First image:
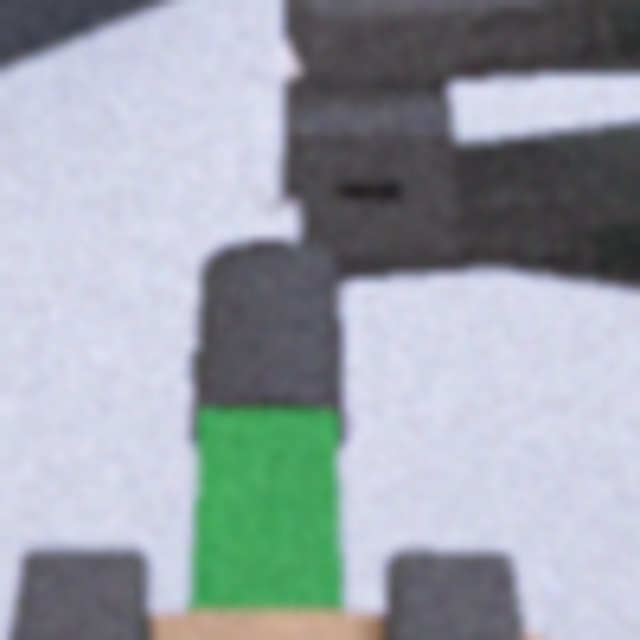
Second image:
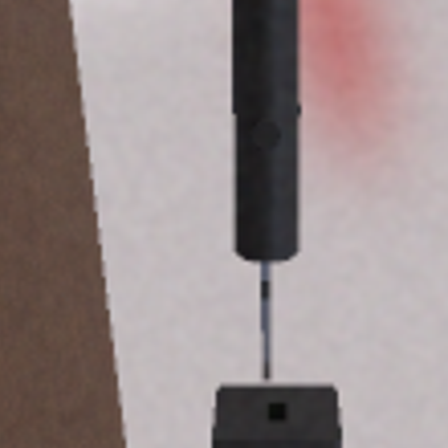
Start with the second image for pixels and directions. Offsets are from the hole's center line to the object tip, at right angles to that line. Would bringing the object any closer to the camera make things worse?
No
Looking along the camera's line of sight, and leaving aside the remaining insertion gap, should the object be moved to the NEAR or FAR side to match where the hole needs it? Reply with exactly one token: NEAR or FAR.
NEAR
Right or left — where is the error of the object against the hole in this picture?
Left
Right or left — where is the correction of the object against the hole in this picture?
Right
